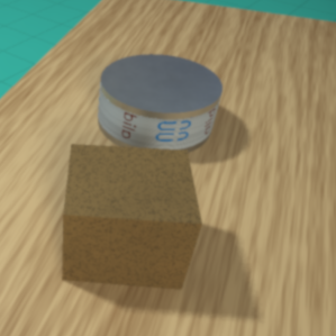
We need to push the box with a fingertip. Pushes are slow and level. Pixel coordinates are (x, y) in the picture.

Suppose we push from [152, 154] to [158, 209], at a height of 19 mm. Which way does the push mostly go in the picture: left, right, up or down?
down

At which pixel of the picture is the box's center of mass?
[124, 214]

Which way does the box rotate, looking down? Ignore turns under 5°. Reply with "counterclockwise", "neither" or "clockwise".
clockwise
